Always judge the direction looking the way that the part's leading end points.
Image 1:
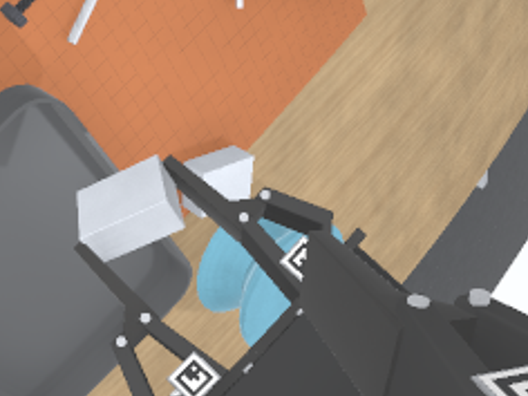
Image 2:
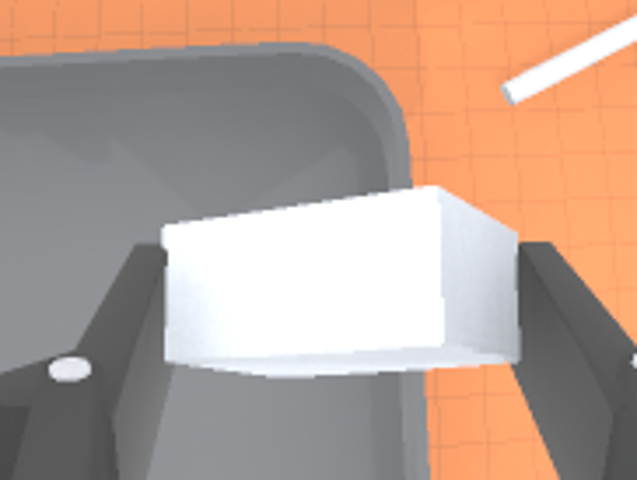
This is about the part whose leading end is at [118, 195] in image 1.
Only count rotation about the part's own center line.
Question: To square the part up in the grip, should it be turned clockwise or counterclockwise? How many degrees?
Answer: Clockwise, 31 degrees
